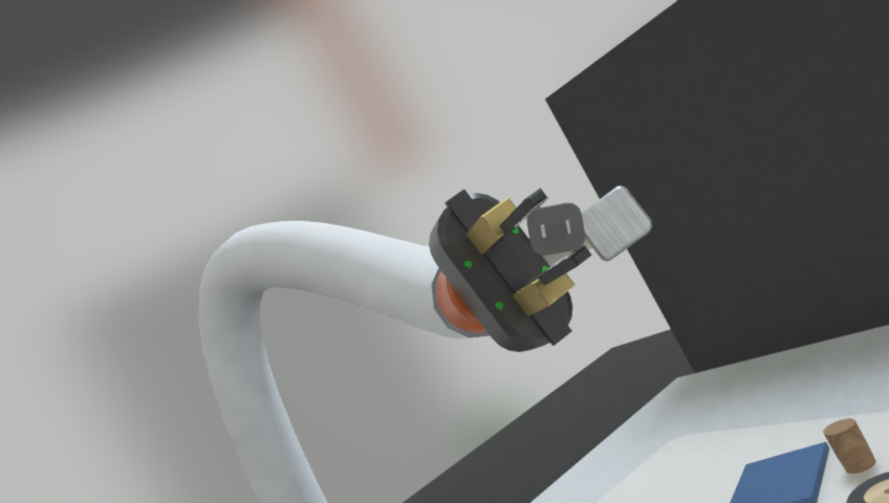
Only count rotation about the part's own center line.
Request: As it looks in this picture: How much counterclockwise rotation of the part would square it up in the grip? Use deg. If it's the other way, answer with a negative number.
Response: 27
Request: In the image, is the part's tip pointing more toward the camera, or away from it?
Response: Toward
